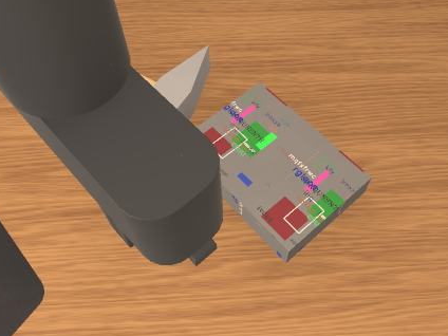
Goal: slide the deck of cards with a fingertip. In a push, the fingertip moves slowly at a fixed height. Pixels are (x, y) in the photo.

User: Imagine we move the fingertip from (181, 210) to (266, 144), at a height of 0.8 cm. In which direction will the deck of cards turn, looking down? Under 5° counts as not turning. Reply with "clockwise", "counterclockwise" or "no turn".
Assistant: clockwise

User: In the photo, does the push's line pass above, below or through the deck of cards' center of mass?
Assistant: Above it

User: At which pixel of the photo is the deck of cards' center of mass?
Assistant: (272, 166)
